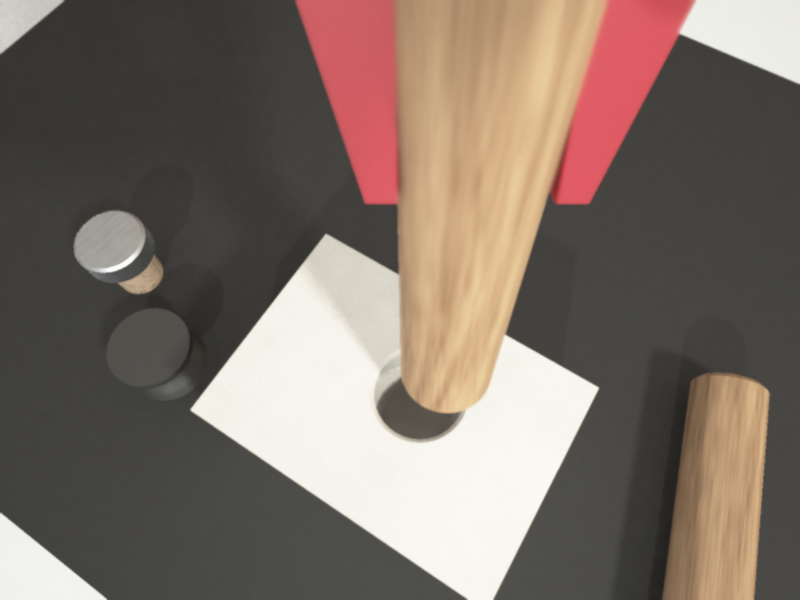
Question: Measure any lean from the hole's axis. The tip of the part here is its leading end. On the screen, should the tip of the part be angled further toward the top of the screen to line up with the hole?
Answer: Yes
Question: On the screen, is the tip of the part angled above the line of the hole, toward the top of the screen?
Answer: No
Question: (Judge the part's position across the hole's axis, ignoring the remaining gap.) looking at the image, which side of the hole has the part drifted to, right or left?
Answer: right
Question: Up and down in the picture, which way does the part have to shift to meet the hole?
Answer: Down
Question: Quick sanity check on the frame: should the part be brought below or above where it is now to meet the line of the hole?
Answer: Below
